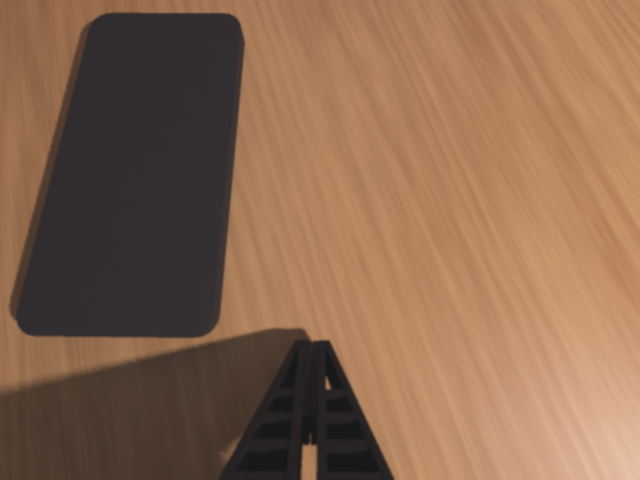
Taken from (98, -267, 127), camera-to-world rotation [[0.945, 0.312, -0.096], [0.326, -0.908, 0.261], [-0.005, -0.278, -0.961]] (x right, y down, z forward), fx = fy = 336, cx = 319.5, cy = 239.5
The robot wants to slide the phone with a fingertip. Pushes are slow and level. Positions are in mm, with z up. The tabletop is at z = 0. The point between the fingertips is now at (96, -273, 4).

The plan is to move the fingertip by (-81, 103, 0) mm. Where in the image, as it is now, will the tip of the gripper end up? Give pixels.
(217, 61)

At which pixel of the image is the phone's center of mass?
(148, 156)

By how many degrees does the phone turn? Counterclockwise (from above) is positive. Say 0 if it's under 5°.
11

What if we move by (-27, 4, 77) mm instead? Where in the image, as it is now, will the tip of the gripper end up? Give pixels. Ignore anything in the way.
(124, 282)
